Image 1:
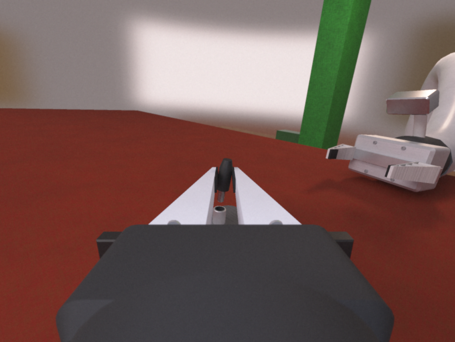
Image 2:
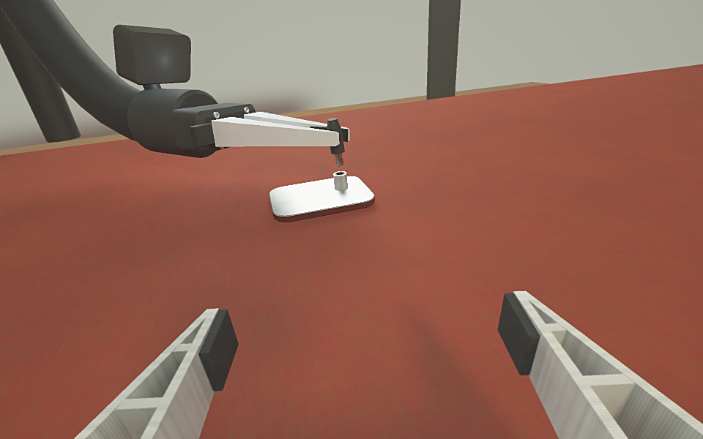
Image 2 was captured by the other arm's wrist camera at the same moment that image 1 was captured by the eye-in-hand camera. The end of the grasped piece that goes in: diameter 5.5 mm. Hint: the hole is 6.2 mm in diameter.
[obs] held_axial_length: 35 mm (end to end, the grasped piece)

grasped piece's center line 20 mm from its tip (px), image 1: [224, 178]
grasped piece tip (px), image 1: [220, 201]
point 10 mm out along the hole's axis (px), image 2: [338, 160]

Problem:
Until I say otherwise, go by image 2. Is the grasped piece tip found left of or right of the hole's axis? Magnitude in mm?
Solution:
0.8 mm right

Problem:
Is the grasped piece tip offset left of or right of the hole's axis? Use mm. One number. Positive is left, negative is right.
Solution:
-0.8
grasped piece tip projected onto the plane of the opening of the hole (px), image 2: [341, 173]
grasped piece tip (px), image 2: [340, 165]
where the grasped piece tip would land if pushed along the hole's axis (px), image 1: [219, 208]
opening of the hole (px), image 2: [339, 173]
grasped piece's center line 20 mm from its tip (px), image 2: [335, 139]
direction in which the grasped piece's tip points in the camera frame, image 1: [-0.17, 0.92, 0.35]
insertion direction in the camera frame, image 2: [0.07, 0.89, 0.45]

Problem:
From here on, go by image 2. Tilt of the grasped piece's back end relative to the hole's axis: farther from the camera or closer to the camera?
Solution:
closer

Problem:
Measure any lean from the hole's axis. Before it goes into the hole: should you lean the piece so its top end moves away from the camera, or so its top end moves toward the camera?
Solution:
away
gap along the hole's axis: 6.2 mm
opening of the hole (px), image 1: [219, 208]
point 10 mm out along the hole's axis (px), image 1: [220, 197]
